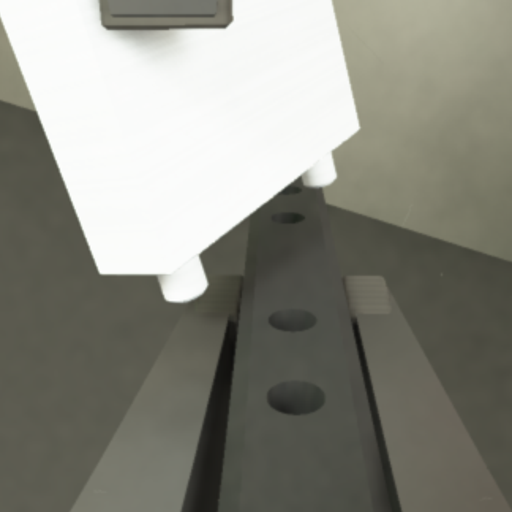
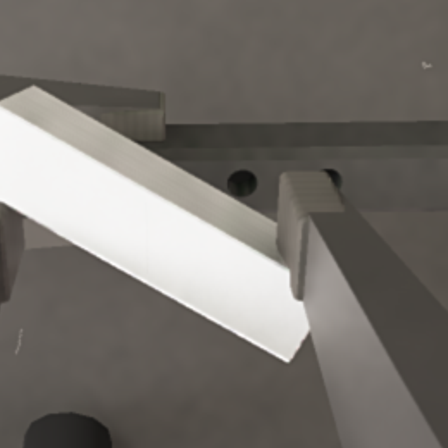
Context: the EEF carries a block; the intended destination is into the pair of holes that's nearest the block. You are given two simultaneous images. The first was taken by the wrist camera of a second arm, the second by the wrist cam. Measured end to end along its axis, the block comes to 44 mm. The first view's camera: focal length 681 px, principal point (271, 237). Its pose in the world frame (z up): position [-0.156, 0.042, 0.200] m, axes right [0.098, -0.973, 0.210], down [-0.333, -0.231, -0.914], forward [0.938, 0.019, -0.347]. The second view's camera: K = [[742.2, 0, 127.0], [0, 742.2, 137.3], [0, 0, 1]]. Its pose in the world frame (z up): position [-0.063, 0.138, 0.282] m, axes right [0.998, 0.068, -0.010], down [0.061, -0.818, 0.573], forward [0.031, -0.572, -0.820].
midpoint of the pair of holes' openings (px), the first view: (289, 259)
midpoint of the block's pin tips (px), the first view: (263, 230)
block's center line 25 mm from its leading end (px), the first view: (218, 73)
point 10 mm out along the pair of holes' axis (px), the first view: (289, 200)
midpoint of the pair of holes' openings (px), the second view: (145, 184)
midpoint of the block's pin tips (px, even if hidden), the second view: (145, 177)
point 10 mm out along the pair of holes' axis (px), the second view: (145, 206)
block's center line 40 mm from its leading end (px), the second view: (144, 228)
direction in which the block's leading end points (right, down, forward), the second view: [0.02, -0.14, 0.99]
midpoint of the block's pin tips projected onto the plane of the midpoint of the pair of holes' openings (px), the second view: (145, 166)
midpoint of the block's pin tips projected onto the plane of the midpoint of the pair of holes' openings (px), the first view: (263, 260)

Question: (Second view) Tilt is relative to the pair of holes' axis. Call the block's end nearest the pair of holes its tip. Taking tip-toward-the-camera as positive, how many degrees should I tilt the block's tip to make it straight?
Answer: 14.5 degrees

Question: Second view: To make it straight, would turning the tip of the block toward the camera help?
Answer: Yes

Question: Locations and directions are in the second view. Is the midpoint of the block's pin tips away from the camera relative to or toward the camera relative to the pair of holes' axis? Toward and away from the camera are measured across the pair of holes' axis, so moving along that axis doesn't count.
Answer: toward

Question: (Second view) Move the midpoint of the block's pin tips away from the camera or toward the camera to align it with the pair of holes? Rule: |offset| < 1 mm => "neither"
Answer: away

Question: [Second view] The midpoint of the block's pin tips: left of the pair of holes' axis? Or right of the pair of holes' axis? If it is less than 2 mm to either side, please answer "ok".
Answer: ok

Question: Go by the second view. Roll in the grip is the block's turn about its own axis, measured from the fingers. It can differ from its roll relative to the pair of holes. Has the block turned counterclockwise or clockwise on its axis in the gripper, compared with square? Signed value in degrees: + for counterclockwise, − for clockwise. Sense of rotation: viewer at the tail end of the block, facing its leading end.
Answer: -30.6

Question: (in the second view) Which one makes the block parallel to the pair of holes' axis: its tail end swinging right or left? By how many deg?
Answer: 0.0 degrees

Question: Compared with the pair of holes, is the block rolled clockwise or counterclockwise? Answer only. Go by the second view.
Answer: clockwise

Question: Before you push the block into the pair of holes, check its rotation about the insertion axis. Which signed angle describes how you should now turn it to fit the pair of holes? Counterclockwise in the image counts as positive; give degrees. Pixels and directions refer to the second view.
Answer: +30.6°

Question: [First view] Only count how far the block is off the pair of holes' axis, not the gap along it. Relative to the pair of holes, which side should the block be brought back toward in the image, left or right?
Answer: Right

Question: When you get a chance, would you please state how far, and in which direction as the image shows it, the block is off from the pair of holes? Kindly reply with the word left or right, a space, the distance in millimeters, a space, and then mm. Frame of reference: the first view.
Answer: left 4 mm
